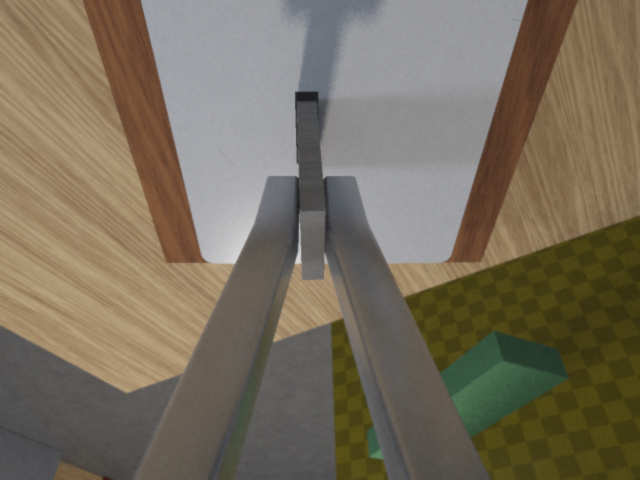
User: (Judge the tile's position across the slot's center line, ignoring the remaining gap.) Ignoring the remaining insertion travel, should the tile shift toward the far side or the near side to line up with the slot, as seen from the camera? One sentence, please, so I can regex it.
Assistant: It should shift toward the near side.

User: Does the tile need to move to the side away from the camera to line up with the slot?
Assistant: No

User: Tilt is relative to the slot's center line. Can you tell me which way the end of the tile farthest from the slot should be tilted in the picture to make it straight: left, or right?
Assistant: Left

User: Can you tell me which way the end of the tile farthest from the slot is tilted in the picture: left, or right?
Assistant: Right

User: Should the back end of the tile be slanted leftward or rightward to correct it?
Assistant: It should be slanted leftward.
